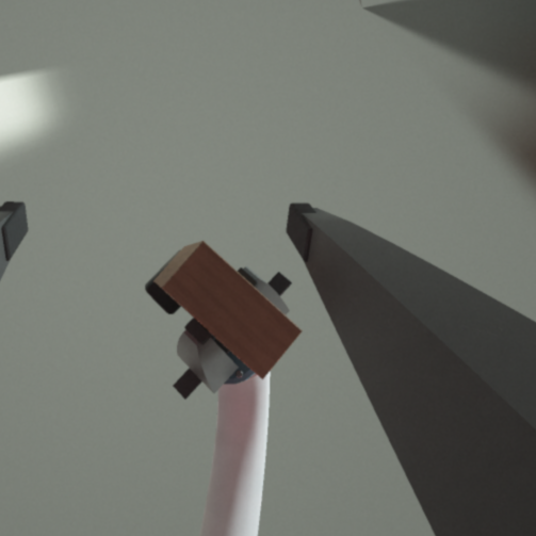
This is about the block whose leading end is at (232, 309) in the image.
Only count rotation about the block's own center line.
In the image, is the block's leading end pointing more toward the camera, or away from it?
Toward
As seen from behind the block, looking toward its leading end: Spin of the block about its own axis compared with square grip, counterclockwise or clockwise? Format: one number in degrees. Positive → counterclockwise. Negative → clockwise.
-2.5
